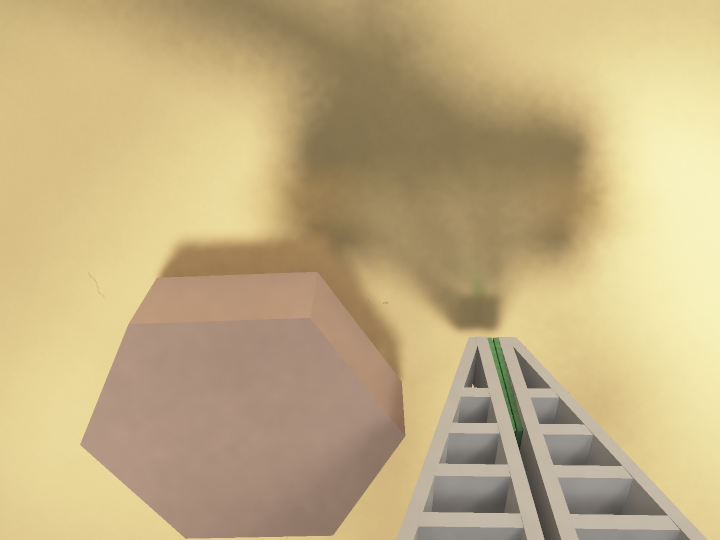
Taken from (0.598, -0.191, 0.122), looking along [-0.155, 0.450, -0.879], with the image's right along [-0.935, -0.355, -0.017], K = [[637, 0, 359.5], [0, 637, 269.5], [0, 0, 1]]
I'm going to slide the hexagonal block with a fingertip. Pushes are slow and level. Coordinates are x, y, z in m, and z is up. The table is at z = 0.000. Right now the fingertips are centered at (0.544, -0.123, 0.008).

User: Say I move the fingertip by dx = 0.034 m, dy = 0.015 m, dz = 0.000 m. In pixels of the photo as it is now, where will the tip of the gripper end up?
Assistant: (321, 359)

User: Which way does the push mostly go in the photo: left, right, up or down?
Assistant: left

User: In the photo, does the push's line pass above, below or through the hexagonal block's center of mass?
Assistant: Above it

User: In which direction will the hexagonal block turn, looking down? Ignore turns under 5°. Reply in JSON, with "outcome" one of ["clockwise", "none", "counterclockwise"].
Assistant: {"outcome": "counterclockwise"}

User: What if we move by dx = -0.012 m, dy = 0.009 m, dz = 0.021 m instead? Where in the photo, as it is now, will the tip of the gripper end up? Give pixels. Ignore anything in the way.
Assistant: (541, 472)
